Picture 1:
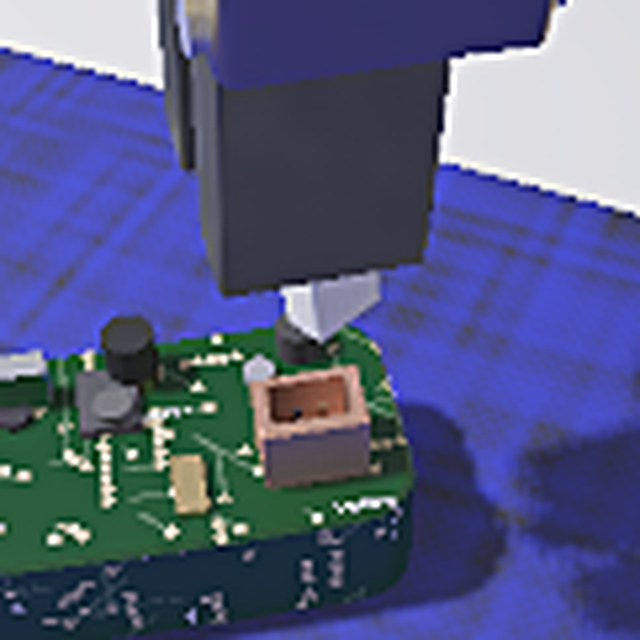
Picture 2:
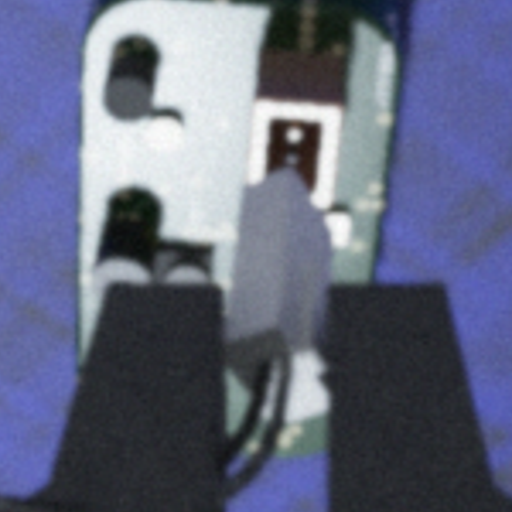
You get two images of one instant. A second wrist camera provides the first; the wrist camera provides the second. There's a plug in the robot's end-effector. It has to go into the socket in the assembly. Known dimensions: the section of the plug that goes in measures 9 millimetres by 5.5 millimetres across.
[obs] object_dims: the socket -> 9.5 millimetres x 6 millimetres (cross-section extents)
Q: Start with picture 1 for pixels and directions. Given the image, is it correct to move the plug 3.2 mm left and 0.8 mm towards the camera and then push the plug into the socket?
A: No. Swing the plug's tail end 4° right, pivoting on its tip. Roll it 32° clockwise, as seen from its tail end. Then make that move, and slide it straight in.
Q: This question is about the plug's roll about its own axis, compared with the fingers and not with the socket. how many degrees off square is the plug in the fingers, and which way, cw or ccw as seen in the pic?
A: 27° ccw
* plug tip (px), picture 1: [334, 309]
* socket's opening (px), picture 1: [309, 399]
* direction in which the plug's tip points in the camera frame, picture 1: [0.12, 0.77, 0.63]
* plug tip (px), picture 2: [288, 208]
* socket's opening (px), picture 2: [292, 155]
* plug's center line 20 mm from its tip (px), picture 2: [275, 361]
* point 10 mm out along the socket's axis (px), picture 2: [290, 215]
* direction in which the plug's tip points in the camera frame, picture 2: [0.05, -0.56, 0.83]
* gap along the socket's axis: 13.5 mm
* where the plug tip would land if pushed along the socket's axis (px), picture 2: [292, 128]
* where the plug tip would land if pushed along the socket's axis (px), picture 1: [336, 392]
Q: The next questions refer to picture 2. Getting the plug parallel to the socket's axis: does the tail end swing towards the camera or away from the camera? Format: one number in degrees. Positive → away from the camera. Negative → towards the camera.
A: -4
